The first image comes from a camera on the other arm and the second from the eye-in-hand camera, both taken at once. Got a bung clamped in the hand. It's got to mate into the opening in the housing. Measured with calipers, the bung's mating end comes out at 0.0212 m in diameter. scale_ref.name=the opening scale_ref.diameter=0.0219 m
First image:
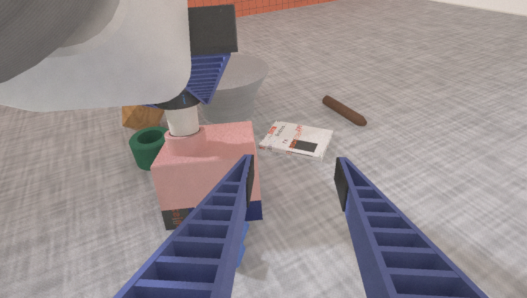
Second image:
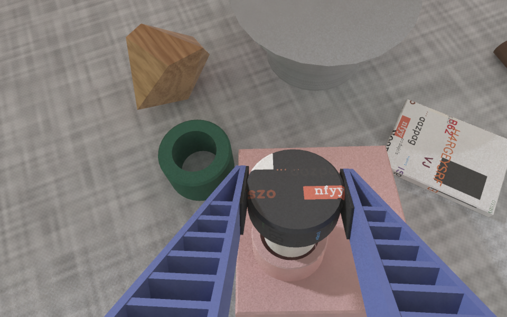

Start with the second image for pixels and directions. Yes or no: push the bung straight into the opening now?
Yes. It's lined up and straight, so guide it straight in.
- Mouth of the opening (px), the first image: (184, 131)
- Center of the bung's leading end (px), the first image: (185, 130)
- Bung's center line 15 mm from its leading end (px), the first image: (181, 110)
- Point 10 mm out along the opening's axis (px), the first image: (182, 117)
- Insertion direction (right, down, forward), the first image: [0.07, 0.91, 0.40]
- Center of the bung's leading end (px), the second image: (290, 231)
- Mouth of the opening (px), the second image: (289, 231)
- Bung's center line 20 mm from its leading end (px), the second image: (293, 204)
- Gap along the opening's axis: 0.2 mm
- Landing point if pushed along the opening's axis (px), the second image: (290, 231)
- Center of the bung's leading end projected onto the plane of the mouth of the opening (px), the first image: (185, 131)
